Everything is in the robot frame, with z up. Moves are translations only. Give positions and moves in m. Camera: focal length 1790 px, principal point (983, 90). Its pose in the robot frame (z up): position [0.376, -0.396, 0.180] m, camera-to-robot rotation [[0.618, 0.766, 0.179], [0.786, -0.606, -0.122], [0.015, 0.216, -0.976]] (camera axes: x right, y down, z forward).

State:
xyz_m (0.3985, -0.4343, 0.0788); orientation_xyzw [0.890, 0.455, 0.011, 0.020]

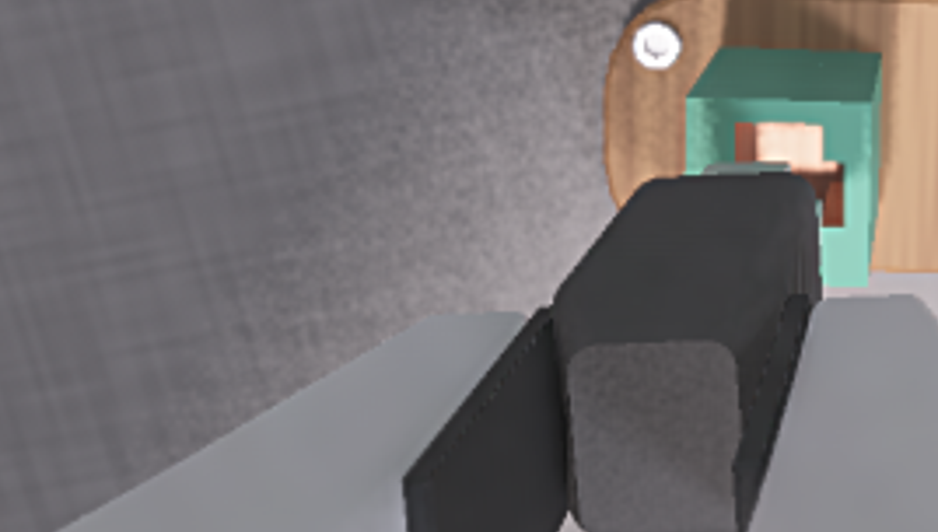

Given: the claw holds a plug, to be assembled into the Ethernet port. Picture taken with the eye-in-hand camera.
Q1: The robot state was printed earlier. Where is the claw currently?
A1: (0.3985, -0.4343, 0.0788)

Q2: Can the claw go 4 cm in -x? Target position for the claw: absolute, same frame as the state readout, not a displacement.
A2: (0.3585, -0.4343, 0.0788)
